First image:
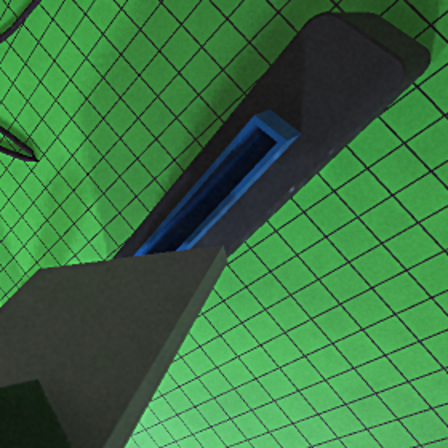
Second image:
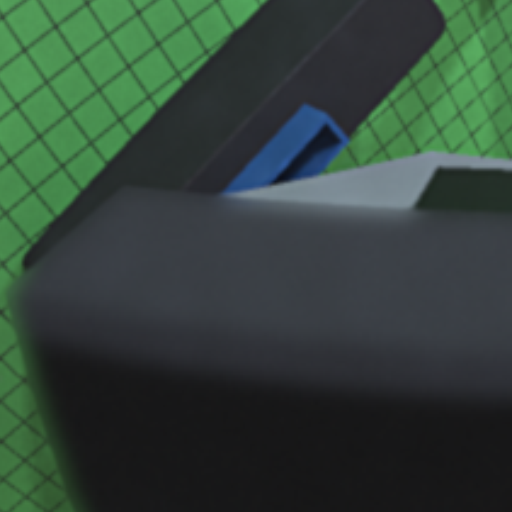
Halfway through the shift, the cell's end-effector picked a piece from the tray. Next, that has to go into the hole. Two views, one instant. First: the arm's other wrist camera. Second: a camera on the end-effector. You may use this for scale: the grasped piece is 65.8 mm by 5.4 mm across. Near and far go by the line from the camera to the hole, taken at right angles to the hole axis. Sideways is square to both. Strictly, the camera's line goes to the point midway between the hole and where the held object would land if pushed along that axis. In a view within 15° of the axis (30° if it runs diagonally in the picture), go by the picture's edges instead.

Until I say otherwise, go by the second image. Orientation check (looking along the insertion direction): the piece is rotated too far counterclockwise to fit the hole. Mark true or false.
False
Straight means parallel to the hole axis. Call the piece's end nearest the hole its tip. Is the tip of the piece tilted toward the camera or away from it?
away
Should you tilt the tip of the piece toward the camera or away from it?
toward
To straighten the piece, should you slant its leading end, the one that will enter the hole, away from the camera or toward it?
toward
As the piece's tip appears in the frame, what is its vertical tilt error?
Tip tilted down
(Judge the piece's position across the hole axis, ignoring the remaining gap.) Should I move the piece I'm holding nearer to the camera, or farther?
I should move it nearer.
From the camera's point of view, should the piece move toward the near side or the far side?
Toward the near side.
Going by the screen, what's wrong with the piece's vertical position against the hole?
It's high
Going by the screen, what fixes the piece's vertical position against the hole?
Bring it lower
